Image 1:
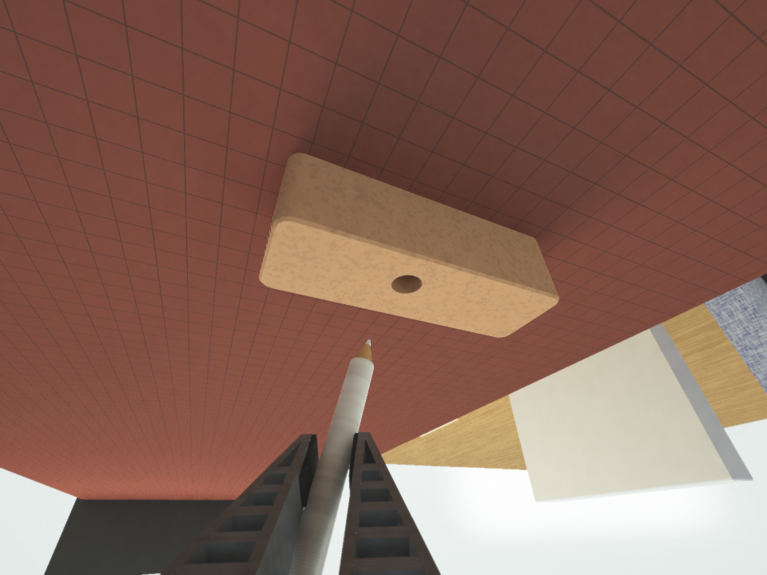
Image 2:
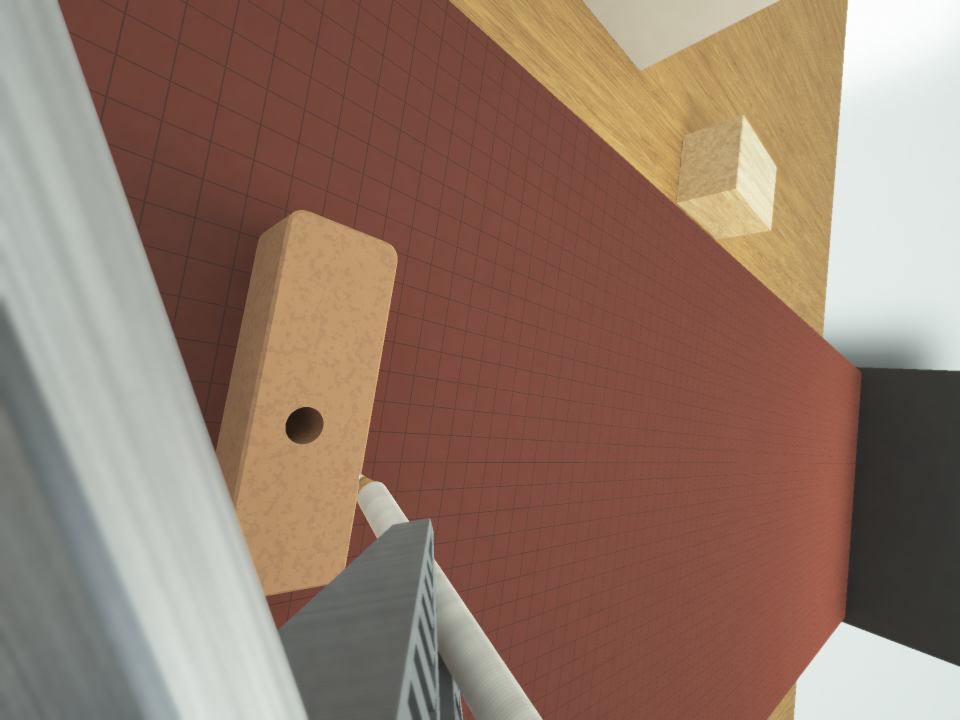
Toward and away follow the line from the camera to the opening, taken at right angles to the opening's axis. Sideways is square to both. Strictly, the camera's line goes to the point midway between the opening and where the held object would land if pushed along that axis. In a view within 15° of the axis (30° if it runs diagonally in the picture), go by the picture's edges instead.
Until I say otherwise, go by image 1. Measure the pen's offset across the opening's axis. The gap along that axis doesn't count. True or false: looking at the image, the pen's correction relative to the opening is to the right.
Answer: True
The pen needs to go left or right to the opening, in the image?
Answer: Right
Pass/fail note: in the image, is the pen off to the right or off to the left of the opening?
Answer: Off to the left
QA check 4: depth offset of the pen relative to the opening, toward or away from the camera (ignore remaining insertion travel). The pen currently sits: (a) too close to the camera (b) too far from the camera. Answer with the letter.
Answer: b
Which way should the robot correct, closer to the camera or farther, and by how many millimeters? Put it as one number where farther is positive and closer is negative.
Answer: -4.4 mm
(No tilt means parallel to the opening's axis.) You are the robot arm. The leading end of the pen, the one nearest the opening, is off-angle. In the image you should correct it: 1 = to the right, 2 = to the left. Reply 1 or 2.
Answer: 2
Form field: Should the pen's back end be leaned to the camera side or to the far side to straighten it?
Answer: The back end should be leaned 12° to the far side.
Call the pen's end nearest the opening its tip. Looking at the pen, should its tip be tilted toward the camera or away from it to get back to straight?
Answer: toward
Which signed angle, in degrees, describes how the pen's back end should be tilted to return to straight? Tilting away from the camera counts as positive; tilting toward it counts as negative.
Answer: +12°
